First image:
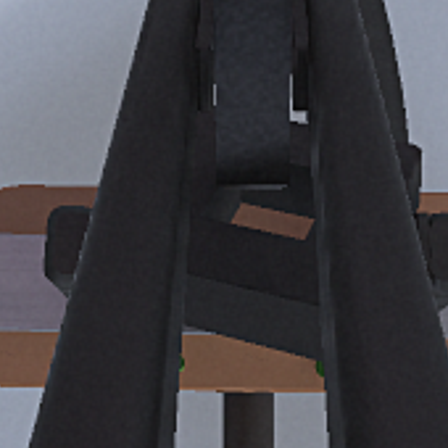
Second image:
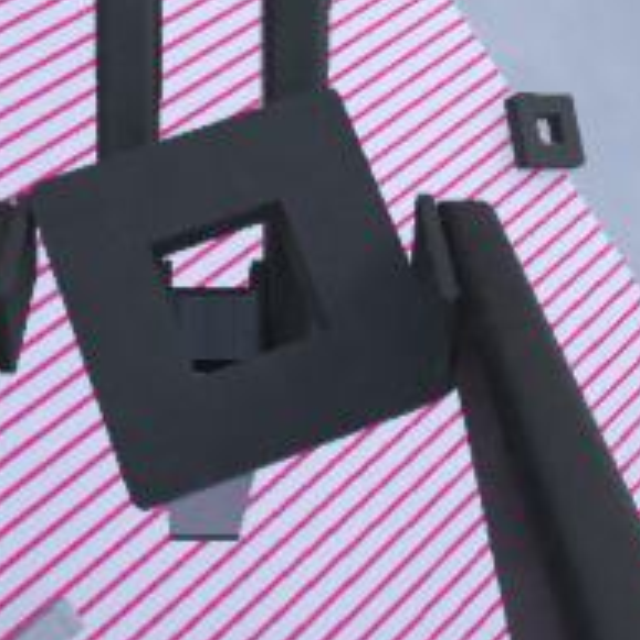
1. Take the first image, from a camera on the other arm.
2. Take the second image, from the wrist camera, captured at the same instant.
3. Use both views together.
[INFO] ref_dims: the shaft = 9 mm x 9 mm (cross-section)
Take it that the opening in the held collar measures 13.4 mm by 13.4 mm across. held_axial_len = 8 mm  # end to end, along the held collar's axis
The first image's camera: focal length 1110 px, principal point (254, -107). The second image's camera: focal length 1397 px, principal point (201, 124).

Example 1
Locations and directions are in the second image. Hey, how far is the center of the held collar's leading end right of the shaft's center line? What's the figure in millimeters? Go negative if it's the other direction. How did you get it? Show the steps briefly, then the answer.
Leading end at (234, 302), shaft at (212, 327)
Gap along the axis ≈ 1.5 mm
Pushed straight on, it lands at (234, 306)
Its miss has a component of 22.1 px right
Scale that way ≈ 9.97 px/mm
Offset = 22.1 / 9.97 = 2.2 mm
=> 2.2
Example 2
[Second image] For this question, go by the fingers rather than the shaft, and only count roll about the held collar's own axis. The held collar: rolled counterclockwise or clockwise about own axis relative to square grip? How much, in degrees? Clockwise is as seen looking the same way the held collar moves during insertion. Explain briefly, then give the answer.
Across its leading end, its midline runs from (81, 357) to (383, 249)
Square in the fingers, that would run from (72, 300) to (395, 303)
So it's rolled about 20° counterclockwise
=> Counterclockwise, 20°
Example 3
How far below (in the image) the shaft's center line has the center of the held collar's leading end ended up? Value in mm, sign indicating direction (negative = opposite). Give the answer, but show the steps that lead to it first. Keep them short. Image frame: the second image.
Leading end at (234, 302), shaft at (212, 327)
Gap along the axis ≈ 1.5 mm
Pushed straight on, it lands at (234, 306)
Its miss has a component of 21.1 px up in the image
Scale that way ≈ 9.69 px/mm
Offset = 21.1 / 9.69 = 2.2 mm
=> -2.2
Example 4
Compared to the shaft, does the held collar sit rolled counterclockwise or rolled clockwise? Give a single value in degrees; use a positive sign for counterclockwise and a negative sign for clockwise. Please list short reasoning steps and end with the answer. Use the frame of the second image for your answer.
Across its leading end, its midline runs from (81, 357) to (383, 249)
Matched to the shaft, that would run from (73, 300) to (395, 304)
So it's rolled about 21° counterclockwise
=> 21
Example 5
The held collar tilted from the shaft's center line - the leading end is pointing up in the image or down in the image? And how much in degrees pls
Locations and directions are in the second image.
Up, 5°
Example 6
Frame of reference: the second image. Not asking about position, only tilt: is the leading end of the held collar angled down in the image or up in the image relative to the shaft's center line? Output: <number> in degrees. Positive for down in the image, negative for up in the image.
-5
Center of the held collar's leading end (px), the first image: (270, 193)
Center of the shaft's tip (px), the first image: (252, 173)
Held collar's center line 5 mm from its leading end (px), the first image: (271, 225)
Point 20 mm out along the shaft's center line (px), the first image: (252, 304)
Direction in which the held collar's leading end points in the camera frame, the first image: [-0.03, -0.92, -0.39]
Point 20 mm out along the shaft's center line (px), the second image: (215, 270)
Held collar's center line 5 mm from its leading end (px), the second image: (237, 292)
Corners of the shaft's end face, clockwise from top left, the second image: (180, 295), (244, 295), (245, 359), (179, 359)
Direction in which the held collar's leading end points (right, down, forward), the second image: [-0.03, 0.31, 0.95]
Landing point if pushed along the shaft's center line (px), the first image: (270, 183)
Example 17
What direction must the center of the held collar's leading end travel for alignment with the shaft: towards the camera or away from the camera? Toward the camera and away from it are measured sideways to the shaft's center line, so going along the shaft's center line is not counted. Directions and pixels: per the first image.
Away
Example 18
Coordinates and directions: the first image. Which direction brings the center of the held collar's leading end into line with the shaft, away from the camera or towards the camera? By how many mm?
Away, 2.2 mm
